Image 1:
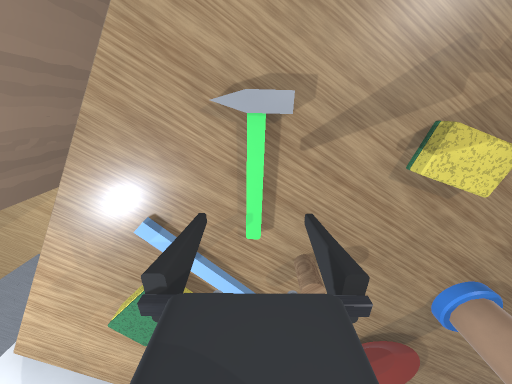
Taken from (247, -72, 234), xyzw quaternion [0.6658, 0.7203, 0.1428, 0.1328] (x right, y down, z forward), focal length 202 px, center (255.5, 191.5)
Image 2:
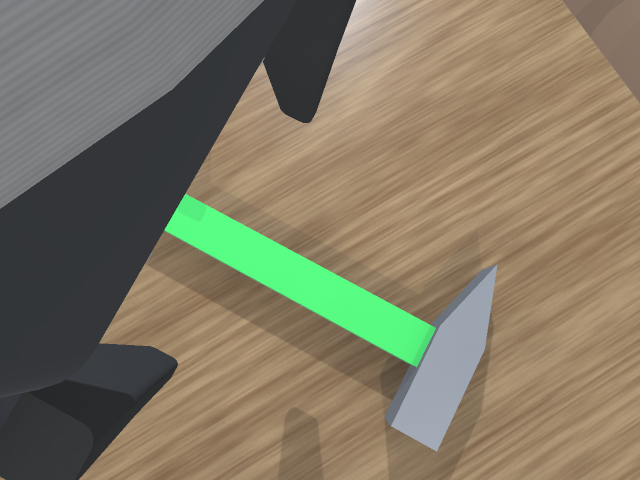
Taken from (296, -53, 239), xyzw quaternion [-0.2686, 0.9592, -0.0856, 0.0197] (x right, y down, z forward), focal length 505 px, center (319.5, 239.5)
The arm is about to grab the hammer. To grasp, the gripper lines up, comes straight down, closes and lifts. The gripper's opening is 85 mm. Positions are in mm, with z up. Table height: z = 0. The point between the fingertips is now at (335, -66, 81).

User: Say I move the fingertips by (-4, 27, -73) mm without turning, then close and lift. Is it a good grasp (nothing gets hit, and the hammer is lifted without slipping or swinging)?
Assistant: No.

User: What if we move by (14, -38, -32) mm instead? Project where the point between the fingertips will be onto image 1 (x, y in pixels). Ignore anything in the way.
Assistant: (217, 211)

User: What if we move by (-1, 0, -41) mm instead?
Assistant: (255, 197)

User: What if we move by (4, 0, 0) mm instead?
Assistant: (255, 222)

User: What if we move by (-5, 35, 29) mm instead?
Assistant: (304, 235)

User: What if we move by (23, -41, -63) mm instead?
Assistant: (219, 206)

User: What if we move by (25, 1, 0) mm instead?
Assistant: (254, 242)

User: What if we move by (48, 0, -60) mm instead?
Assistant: (252, 227)

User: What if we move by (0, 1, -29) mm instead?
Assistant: (256, 203)
